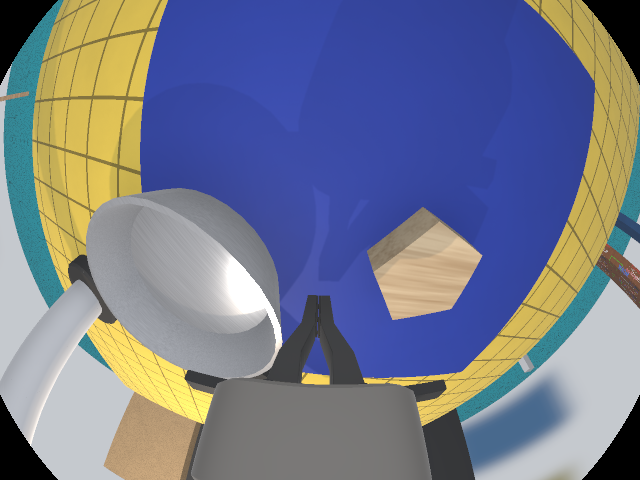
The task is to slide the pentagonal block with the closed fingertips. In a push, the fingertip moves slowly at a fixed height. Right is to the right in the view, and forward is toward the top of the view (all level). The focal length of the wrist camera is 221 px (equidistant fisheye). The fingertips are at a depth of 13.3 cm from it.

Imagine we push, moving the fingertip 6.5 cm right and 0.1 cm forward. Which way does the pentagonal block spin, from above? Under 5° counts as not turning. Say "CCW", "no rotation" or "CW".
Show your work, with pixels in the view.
The push goes from (318, 305) to (417, 301).
In the view, it goes mostly right.
The center of mass is at (424, 269). Projected to the push's height, it's at (427, 274).
The push's line passes below the center of mass.
Pushing right, below the center of mass, turns it counterclockwise.
Answer: CCW

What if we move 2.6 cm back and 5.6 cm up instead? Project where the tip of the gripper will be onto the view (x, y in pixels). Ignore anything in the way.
(316, 407)

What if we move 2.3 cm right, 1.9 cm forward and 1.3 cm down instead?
(356, 269)

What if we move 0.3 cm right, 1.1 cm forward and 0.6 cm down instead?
(323, 286)

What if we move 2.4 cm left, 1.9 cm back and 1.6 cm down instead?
(287, 307)
